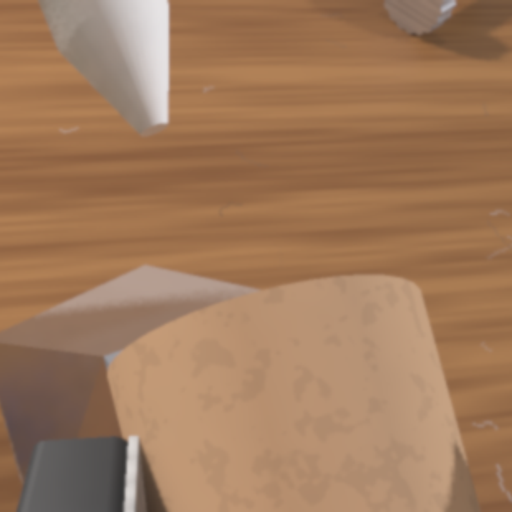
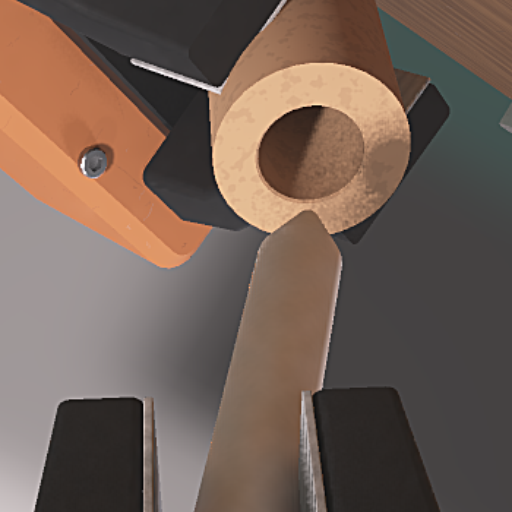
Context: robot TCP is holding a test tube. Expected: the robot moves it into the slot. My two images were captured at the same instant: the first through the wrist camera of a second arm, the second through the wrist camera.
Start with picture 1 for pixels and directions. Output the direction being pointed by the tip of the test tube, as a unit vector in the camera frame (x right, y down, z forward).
[0.38, 0.92, 0.08]
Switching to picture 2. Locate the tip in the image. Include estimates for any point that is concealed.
[308, 218]
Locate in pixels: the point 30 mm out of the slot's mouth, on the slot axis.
[340, 335]
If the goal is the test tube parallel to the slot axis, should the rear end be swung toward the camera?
no
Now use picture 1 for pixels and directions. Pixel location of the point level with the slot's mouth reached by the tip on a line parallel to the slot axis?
[212, 353]
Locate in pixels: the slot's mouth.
[264, 339]
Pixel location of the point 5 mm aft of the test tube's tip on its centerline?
[125, 59]
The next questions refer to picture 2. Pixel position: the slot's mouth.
[311, 155]
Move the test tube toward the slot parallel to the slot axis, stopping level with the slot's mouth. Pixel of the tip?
[295, 130]
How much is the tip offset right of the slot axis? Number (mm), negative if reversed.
-1.3
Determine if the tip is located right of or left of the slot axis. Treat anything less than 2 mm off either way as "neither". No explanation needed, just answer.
neither
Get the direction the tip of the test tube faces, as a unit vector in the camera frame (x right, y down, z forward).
[0.19, -0.73, 0.66]
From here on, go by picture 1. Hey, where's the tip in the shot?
[154, 129]
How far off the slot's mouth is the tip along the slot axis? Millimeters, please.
16.0 mm
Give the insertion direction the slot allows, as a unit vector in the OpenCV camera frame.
[0.25, 0.97, -0.07]
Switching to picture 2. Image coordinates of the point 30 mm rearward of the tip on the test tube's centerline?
[265, 428]
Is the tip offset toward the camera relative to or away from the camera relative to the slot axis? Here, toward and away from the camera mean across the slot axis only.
toward
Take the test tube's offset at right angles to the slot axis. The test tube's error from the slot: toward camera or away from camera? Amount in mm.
Toward camera, 3.4 mm.
